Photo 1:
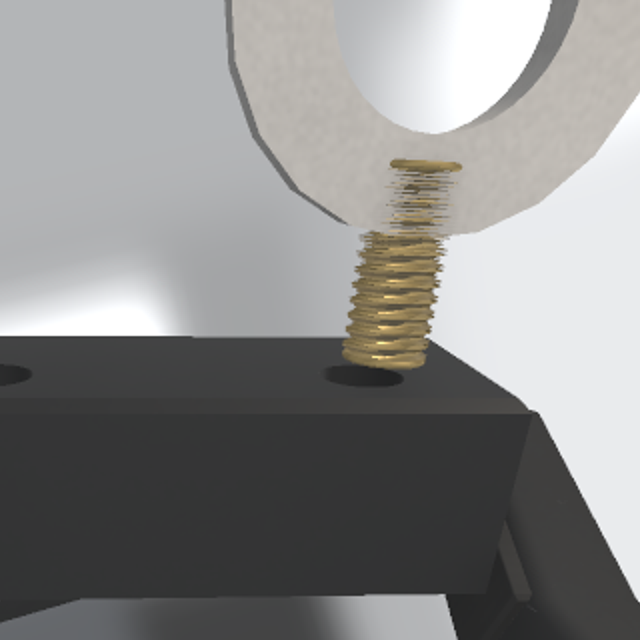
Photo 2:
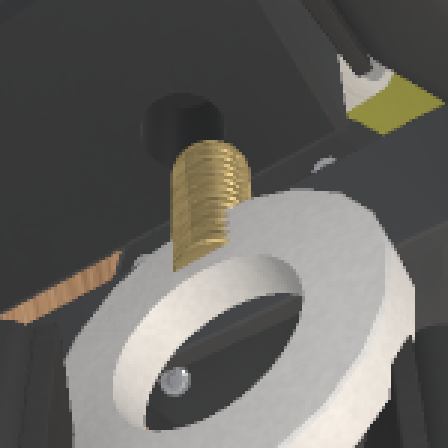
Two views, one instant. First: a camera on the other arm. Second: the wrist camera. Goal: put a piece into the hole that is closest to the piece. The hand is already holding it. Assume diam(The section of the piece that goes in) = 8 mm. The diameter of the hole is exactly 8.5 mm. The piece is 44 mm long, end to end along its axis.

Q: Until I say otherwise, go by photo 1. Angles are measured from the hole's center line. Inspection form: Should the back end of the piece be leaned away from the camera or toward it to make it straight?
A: The back end should be leaned 2° toward the camera.
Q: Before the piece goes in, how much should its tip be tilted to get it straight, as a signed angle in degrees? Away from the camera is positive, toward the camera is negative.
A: +2°
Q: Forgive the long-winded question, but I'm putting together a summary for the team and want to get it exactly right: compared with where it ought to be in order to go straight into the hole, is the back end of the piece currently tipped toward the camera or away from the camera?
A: Away
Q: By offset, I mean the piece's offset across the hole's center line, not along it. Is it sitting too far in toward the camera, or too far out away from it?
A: Too far in toward the camera
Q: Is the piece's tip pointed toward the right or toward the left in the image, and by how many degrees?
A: Toward the left, 2°
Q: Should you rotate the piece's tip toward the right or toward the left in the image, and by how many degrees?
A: Toward the right, 2°
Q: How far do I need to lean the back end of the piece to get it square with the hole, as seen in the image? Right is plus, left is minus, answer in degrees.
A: -2°
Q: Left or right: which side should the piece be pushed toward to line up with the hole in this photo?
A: left
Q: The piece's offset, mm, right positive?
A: 1.8 mm
